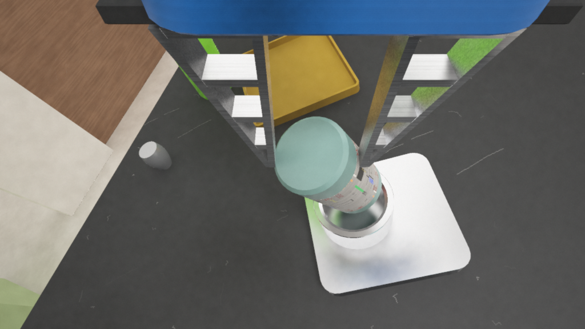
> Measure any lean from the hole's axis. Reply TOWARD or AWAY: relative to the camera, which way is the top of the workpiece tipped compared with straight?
TOWARD
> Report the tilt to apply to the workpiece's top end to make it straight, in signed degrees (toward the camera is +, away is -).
-11°
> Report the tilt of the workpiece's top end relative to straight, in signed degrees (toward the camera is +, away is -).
+11°
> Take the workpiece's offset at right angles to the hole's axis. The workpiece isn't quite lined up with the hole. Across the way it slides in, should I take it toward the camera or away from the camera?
toward
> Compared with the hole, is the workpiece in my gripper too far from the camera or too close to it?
It's too far from the camera.
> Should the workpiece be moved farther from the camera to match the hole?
No
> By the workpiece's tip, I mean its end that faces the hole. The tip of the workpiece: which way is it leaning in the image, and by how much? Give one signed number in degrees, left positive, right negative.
-14°
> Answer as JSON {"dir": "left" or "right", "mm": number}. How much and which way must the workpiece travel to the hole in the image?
{"dir": "left", "mm": 2}
